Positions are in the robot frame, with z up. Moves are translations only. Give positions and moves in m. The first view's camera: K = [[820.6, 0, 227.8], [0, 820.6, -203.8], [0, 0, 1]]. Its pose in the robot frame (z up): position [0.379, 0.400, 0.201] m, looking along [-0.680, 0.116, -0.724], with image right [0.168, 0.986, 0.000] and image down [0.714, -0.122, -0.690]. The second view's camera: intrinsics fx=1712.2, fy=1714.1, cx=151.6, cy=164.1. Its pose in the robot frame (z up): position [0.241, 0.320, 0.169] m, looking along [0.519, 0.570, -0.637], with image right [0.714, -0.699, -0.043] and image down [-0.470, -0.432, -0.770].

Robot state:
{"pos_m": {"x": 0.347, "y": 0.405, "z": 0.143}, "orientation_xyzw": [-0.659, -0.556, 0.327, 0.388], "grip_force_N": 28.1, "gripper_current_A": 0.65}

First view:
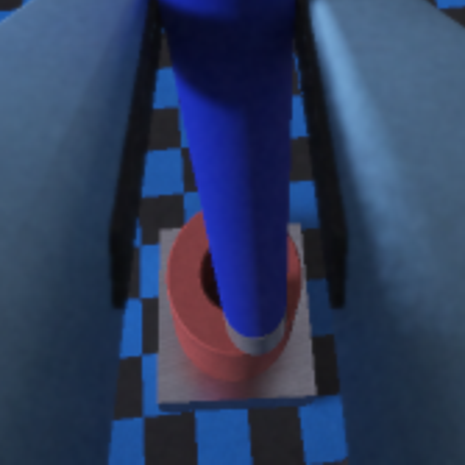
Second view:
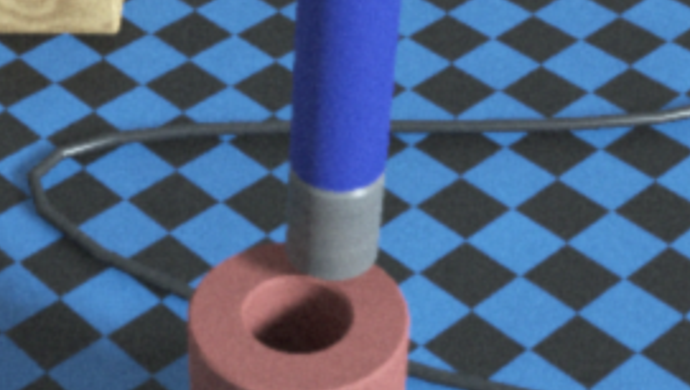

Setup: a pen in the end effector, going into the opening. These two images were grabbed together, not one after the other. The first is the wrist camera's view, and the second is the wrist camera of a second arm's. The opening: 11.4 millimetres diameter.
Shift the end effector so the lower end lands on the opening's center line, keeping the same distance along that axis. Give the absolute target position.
{"x": 0.339, "y": 0.403, "z": 0.143}
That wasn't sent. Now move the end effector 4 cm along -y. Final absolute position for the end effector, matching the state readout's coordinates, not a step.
{"x": 0.347, "y": 0.365, "z": 0.143}
